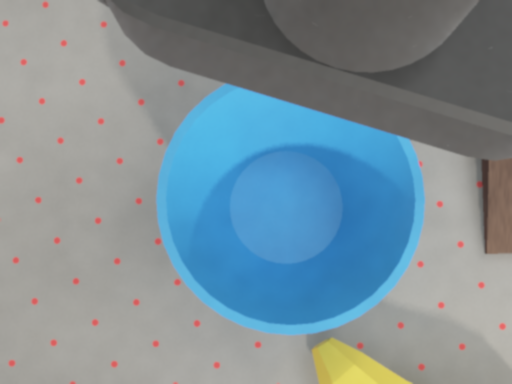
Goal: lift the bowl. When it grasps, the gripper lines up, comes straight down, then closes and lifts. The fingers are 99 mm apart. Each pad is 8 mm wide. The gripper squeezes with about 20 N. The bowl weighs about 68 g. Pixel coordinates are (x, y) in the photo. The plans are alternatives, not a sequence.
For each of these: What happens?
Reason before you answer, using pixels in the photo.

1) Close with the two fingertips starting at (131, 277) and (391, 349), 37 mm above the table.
Way in: clear.
The fingers overlap it by 6 mm from their tips.
They meet a corner or a slope.
That's too steep for friction to hold.
Answer: It slips out as the fingers close.

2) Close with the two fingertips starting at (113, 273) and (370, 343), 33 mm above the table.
Way in: clear.
The fingers overlap it by 10 mm from their tips.
They meet a corner or a slope.
That's too steep for friction to hold.
Answer: It slips out as the fingers close.

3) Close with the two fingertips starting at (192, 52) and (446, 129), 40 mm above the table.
Way in: clear.
The fingers overlap it by 3 mm from their tips.
They meet a corner or a slope.
That's too steep for friction to hold.
Answer: It slips out as the fingers close.

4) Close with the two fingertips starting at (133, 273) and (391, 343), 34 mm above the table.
Way in: clear.
The fingers overlap it by 9 mm from their tips.
They meet a corner or a slope.
That's too steep for friction to hold.
Answer: It slips out as the fingers close.
